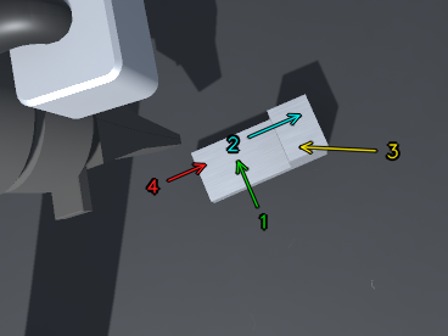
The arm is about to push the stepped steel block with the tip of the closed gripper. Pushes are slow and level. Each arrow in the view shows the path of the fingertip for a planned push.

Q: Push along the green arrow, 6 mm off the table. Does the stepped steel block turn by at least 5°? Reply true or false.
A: true
